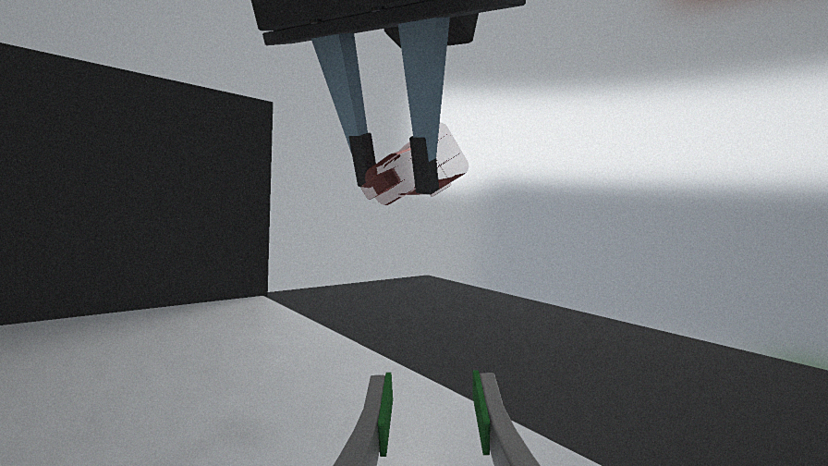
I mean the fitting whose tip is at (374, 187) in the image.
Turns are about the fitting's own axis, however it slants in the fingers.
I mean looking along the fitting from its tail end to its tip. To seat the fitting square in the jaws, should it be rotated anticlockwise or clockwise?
anticlockwise
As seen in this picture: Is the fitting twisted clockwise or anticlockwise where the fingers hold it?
anticlockwise
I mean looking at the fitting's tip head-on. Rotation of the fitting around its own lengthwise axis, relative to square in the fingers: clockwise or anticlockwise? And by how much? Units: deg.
anticlockwise, 31°
